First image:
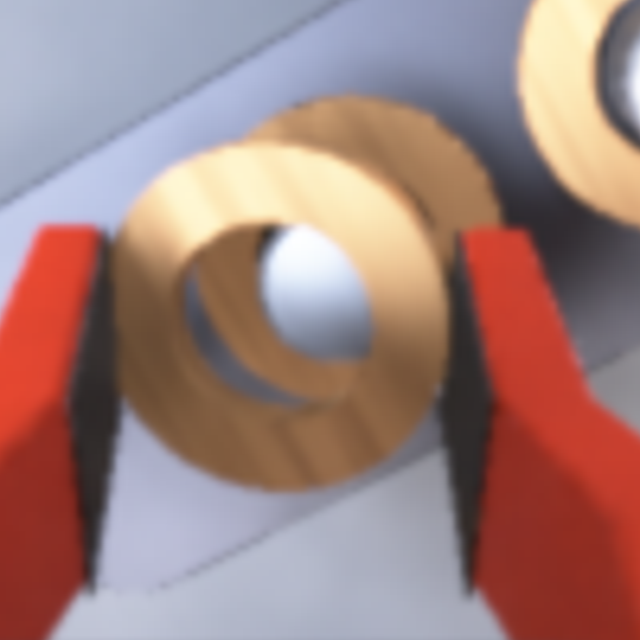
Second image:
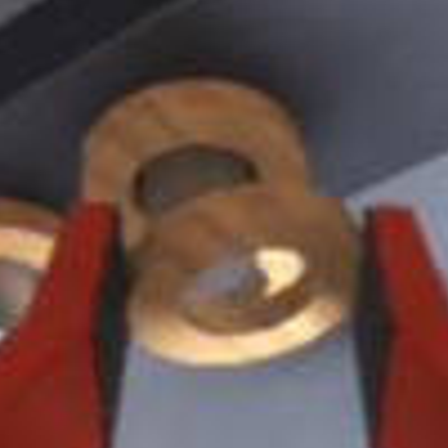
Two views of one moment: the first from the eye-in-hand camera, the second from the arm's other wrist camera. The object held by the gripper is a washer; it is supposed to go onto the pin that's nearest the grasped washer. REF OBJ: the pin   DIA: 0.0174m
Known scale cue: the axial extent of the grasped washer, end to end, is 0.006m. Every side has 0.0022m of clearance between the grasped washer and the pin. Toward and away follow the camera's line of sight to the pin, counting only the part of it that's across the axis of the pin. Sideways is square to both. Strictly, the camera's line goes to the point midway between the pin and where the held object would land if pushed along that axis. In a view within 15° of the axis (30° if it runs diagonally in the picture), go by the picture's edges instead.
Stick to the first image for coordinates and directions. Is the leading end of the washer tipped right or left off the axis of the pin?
right
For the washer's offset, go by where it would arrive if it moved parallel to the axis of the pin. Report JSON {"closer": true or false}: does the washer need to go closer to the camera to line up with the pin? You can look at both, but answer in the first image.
{"closer": true}
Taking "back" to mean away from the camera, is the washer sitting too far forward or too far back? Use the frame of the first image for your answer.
too far back
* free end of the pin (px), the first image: x=336, y=289
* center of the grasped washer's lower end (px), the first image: x=282, y=309
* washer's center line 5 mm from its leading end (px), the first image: x=271, y=321
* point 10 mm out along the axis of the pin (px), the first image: x=327, y=313
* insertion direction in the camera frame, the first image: [0.10, -0.27, 0.96]
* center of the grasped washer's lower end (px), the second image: x=242, y=263
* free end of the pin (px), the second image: x=205, y=264
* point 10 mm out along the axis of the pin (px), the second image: x=211, y=317
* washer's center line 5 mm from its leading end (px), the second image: x=249, y=289
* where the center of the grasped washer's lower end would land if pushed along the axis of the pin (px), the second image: x=240, y=253
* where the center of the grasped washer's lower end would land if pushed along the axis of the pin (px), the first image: x=284, y=304
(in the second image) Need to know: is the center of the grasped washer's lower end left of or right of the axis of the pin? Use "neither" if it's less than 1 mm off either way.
right
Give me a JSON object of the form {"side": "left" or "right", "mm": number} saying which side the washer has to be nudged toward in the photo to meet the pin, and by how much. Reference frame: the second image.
{"side": "left", "mm": 5.7}
